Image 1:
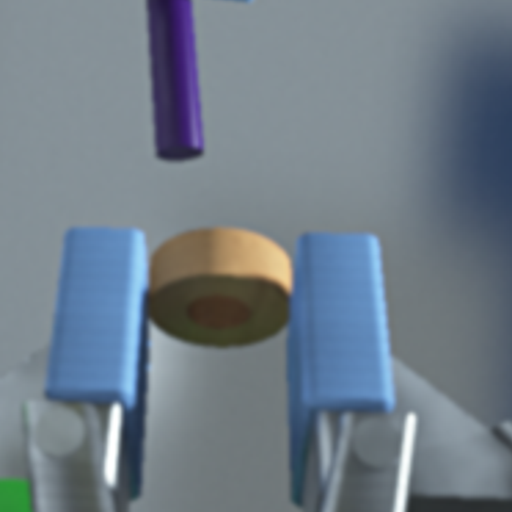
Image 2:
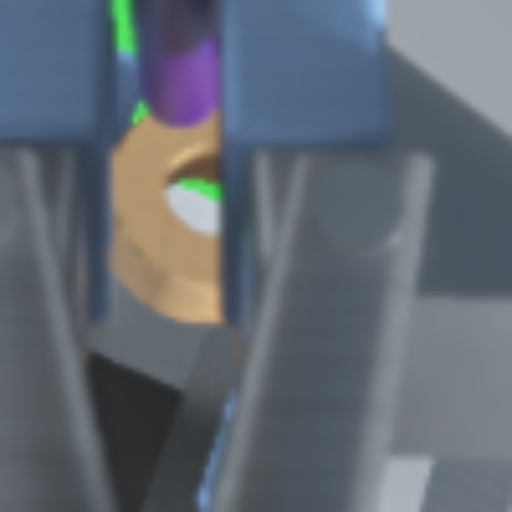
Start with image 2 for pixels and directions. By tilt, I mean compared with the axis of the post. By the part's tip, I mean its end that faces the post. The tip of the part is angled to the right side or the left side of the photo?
It is angled to the right side.
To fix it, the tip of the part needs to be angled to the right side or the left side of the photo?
It needs to be angled to the left side.
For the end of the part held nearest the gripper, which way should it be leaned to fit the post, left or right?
right
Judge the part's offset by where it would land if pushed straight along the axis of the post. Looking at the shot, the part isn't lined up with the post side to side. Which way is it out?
Right
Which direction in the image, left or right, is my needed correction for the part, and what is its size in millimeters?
Left, 2.2 mm
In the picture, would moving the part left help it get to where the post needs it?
Yes
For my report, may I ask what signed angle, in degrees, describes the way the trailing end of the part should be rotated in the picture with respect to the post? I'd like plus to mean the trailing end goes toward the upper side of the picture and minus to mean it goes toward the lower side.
+16°
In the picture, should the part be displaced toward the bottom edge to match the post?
No
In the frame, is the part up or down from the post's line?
It's down from the line in the frame.
